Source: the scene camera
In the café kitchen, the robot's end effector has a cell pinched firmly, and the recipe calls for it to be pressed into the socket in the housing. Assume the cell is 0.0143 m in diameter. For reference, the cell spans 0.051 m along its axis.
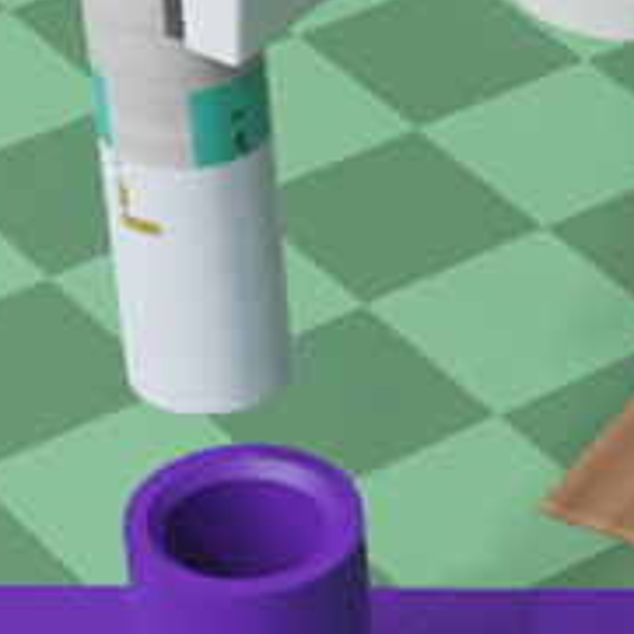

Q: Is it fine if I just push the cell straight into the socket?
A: Not yet. Tilt the cell's tail end 4° to the near side, pivoting on its tip. Shift the cell 1.6 mm right and 0.6 mm to the far side. Then guide it straight in.

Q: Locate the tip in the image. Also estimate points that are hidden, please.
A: [212, 371]

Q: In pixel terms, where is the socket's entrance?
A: [244, 517]

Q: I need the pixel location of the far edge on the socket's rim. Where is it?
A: [239, 466]

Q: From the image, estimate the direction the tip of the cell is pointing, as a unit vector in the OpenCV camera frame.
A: [-0.03, 0.77, 0.64]

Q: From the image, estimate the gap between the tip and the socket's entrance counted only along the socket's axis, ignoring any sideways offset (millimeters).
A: 17.1 mm

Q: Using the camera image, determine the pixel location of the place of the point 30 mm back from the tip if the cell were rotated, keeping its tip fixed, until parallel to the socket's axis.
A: [185, 78]

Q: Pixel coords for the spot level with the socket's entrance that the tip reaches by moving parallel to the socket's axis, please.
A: [226, 523]

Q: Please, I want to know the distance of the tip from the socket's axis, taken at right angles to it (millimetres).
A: 1.8 mm
